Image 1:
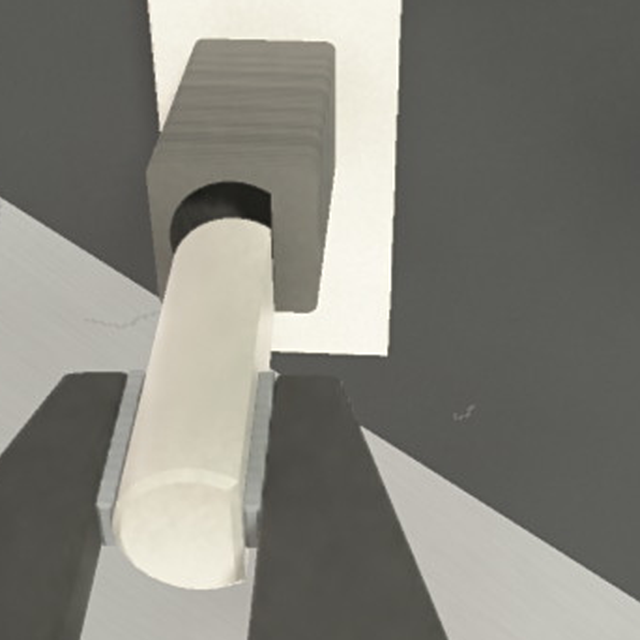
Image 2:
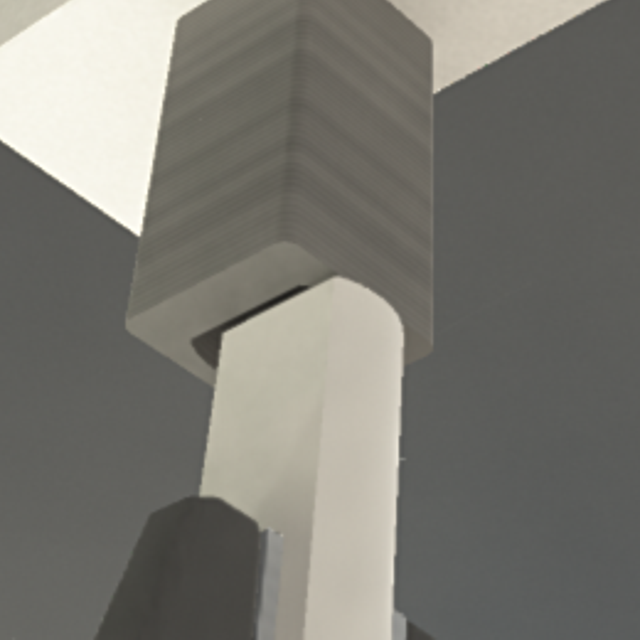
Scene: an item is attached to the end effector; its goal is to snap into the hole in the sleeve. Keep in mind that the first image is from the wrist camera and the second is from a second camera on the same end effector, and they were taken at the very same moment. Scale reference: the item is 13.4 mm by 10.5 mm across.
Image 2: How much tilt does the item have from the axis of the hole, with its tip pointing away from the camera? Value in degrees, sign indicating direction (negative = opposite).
2
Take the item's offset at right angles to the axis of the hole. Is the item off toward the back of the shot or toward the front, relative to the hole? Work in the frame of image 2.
Toward the front
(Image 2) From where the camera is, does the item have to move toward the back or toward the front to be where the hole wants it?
back
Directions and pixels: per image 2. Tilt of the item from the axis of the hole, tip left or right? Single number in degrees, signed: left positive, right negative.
-1
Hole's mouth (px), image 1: (234, 241)
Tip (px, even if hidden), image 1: (236, 271)
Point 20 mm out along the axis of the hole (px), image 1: (207, 353)
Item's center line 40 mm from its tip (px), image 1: (194, 536)
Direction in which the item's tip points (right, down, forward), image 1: [0.03, -0.65, 0.76]
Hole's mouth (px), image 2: (279, 337)
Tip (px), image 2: (313, 323)
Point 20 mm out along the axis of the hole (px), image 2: (257, 597)
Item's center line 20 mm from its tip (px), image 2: (289, 581)
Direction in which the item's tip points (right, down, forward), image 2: [0.06, -0.63, 0.78]
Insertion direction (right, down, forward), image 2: [0.04, -0.65, 0.76]
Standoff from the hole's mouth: 0 mm
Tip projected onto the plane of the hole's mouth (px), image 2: (313, 320)
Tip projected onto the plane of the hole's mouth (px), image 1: (237, 270)
